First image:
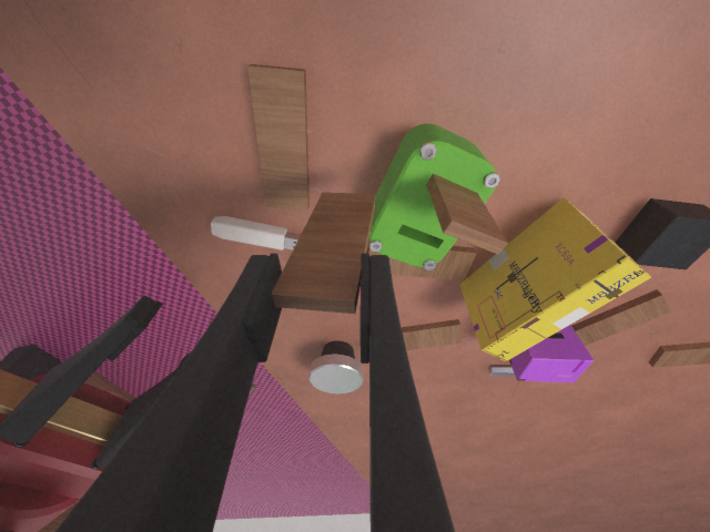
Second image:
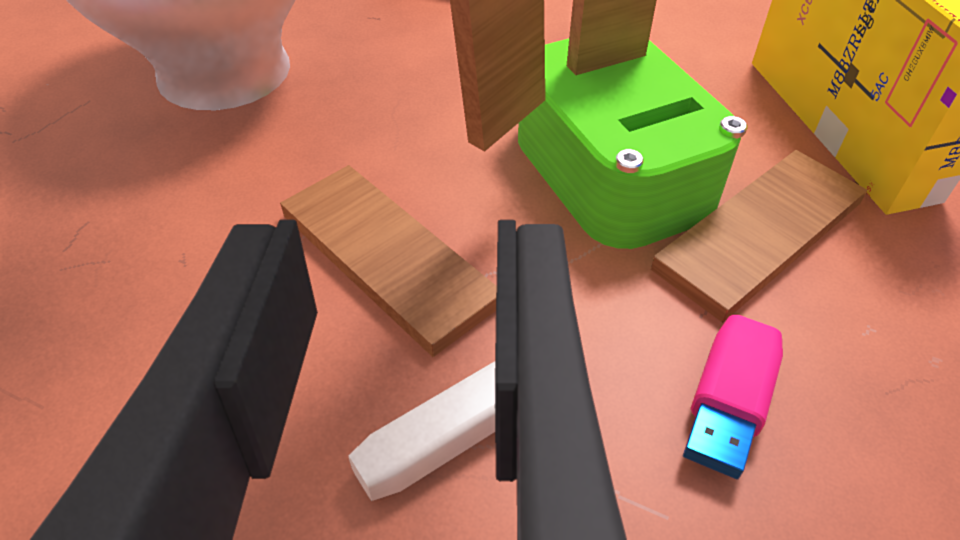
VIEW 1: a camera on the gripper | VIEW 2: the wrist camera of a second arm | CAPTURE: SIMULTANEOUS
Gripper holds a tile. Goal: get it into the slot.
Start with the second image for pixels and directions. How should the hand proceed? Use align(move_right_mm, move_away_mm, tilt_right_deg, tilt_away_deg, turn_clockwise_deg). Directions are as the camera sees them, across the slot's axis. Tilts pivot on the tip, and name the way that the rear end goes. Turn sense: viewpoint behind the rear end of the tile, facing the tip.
align(38.5, 17.4, 4, 5, 23)
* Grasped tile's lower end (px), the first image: [348, 198]
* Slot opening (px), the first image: [420, 236]
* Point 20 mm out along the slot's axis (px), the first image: [426, 261]
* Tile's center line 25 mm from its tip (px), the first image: [338, 228]
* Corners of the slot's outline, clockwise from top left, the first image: [402, 224], [444, 240], [438, 248], [397, 233]
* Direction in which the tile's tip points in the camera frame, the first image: [0.13, -0.64, 0.76]
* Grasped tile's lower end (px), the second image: [507, 121]
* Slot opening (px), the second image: [661, 114]
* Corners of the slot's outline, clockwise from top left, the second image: [617, 119], [691, 96], [704, 108], [629, 132]
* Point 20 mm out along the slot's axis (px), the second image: [676, 46]
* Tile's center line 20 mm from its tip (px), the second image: [503, 54]
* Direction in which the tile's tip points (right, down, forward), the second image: [0.08, 0.60, 0.80]
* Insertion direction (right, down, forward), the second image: [0.00, 0.66, 0.76]
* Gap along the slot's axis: 6 mm
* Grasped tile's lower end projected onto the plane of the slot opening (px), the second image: [507, 139]
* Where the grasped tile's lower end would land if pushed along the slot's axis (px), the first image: [349, 193]
